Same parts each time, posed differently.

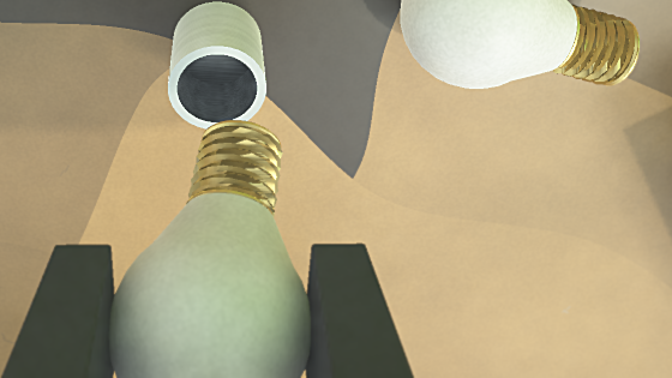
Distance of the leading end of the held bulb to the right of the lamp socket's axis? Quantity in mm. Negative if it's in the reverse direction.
4
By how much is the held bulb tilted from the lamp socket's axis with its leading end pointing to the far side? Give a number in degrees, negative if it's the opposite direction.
-18.7

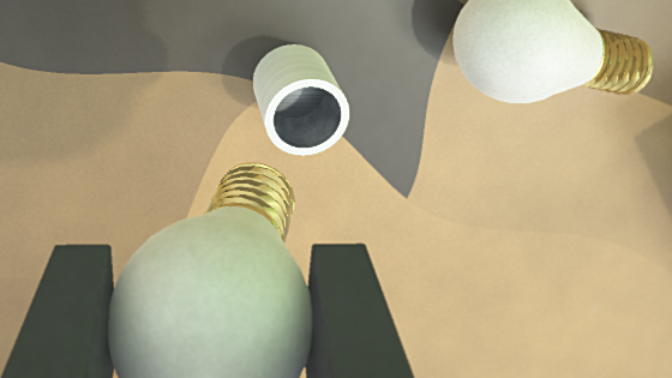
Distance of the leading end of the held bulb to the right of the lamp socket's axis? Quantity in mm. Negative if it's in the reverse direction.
-14
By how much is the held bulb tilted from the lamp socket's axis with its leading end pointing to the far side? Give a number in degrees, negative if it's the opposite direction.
7.1

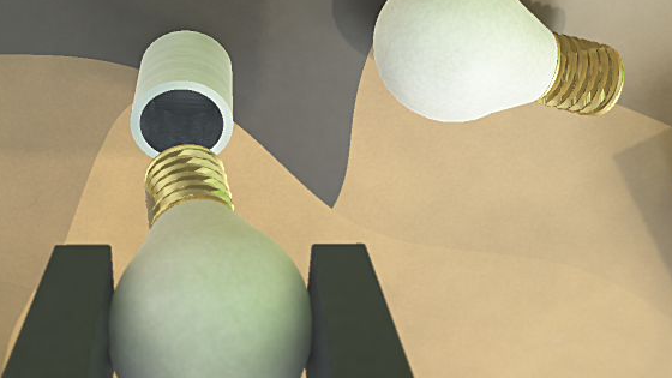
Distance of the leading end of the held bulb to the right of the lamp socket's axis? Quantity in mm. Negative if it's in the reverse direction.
1
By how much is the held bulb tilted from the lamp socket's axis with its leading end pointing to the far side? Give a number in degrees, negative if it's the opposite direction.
-2.1

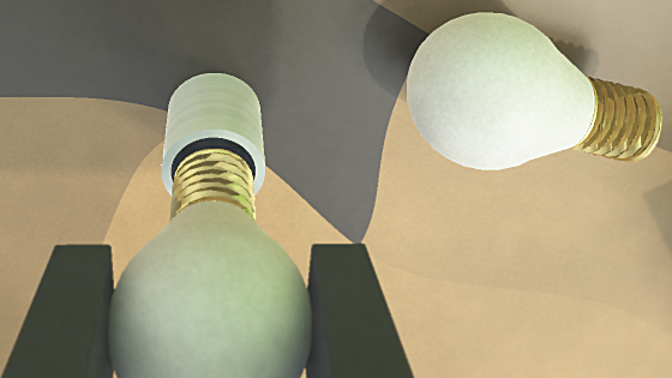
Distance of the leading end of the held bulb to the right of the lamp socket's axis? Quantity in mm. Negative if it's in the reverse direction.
0
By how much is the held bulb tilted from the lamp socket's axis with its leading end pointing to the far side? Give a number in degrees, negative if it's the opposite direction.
0.0

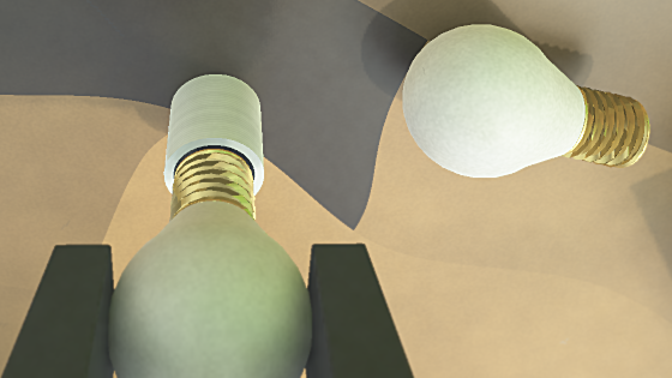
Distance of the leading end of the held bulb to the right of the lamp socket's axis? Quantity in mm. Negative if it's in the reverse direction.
0
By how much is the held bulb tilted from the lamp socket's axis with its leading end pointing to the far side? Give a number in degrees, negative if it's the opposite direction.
5.8

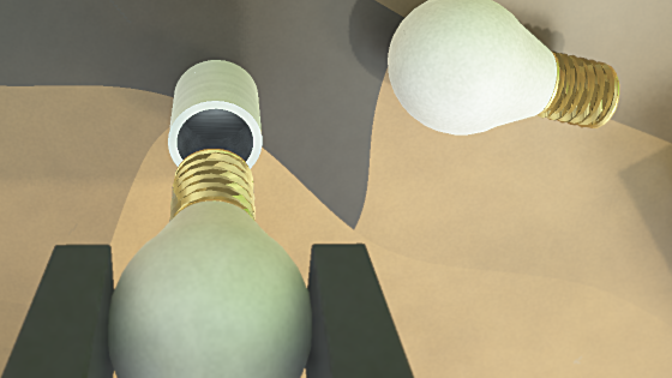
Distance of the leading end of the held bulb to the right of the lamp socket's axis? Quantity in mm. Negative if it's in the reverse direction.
0
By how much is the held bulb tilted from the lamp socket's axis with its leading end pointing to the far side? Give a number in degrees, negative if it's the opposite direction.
-5.2

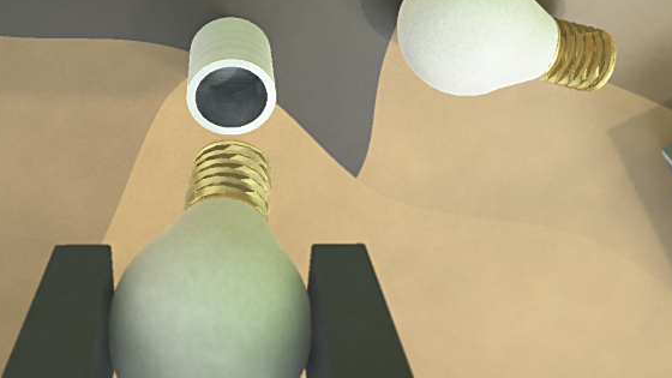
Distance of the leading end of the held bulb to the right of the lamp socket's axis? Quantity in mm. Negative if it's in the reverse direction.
0
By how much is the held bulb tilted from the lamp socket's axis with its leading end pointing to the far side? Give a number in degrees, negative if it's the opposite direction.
-5.2

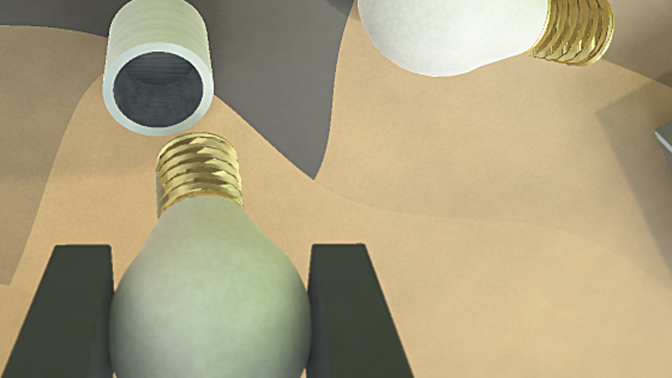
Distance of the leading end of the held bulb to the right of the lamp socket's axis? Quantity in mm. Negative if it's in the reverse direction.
6
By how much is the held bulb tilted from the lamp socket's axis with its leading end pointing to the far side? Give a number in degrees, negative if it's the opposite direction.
-10.0
